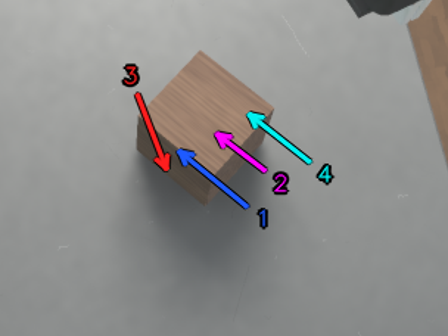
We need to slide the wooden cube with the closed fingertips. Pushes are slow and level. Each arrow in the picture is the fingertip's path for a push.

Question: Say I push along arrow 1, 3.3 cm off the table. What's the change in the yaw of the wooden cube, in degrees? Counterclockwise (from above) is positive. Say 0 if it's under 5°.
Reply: -39

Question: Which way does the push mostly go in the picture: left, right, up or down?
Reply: left

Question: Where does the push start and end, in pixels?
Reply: From [246, 206] to [179, 151]
